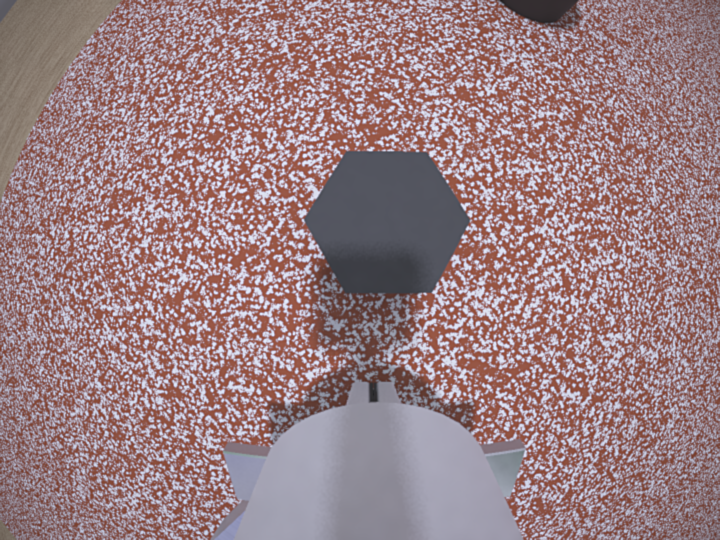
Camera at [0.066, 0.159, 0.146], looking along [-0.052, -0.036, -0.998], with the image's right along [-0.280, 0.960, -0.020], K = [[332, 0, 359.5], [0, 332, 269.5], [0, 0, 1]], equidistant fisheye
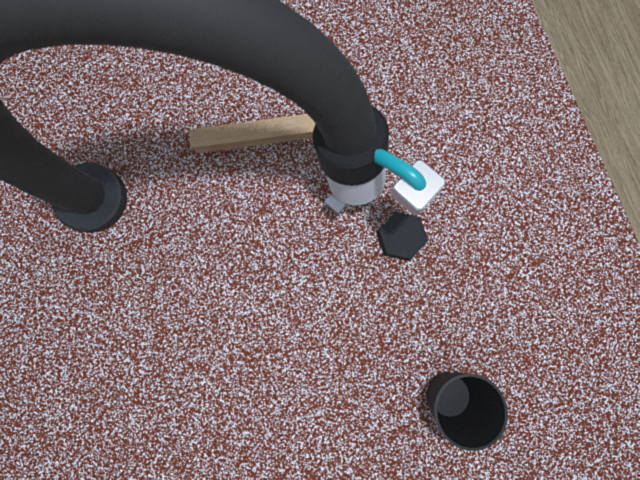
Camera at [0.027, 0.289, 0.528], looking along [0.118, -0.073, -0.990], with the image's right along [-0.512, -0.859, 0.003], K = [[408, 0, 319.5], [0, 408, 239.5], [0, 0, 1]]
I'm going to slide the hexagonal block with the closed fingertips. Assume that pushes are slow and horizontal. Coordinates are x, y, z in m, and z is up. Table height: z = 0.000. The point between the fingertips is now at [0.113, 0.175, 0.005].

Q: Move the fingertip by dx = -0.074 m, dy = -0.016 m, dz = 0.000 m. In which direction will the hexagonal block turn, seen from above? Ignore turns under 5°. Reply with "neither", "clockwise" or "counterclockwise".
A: neither
